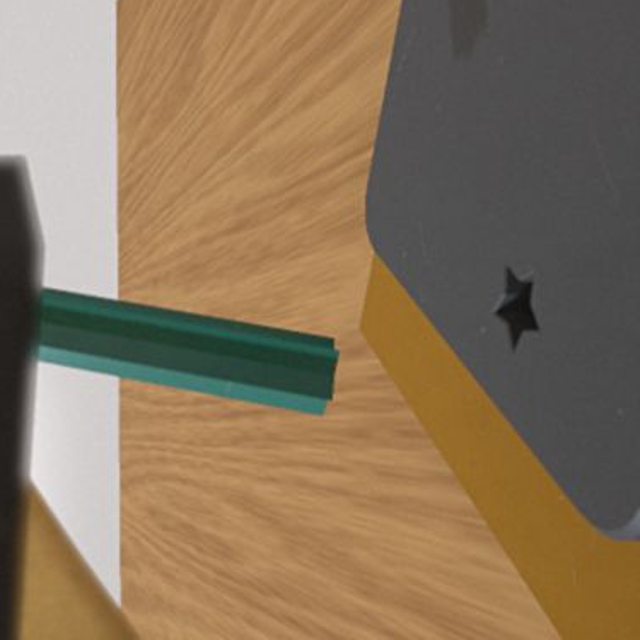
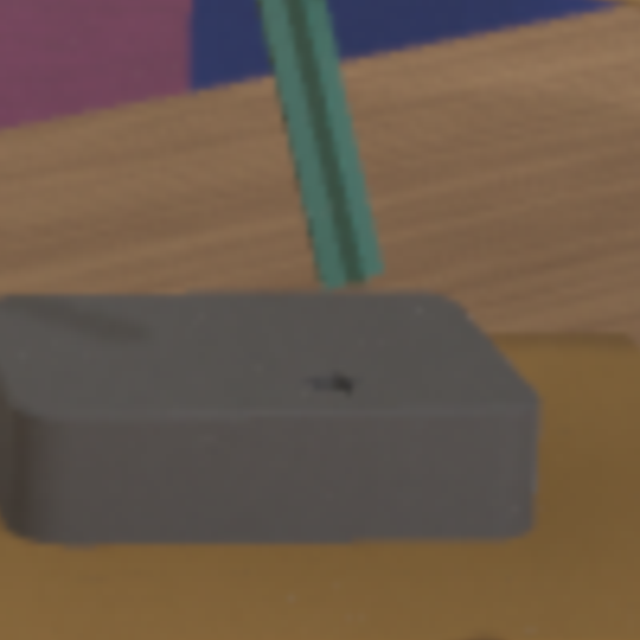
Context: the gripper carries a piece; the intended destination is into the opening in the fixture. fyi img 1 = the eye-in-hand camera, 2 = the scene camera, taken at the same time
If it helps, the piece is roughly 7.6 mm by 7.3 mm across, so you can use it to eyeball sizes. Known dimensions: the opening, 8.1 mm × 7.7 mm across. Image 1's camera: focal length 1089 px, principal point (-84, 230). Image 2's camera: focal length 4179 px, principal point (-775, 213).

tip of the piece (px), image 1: (330, 376)
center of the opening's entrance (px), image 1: (515, 306)
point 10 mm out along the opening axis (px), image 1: (404, 304)
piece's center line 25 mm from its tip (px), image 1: (70, 328)
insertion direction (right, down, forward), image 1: [1.00, 0.02, -0.04]
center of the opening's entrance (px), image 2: (333, 382)
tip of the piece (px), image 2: (349, 279)
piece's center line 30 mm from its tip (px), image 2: (295, 33)
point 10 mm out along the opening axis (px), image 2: (337, 301)
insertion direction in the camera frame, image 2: [0.03, 0.96, 0.26]
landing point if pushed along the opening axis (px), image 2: (344, 403)
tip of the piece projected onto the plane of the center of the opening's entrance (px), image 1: (492, 380)

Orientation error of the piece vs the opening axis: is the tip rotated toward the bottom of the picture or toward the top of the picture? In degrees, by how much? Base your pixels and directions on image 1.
down, 9 deg

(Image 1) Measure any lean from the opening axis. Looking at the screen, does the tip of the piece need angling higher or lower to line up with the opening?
Higher

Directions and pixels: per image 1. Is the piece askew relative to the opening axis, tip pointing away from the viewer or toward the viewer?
toward

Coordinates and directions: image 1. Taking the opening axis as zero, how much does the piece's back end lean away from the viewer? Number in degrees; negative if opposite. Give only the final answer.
10

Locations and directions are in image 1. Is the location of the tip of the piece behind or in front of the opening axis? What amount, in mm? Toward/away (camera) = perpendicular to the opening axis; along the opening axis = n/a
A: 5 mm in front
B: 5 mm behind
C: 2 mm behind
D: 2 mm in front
B

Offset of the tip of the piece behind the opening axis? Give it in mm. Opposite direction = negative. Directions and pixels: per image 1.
5

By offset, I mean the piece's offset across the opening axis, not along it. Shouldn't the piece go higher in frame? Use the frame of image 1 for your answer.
Yes

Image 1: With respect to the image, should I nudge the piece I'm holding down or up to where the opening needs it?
up
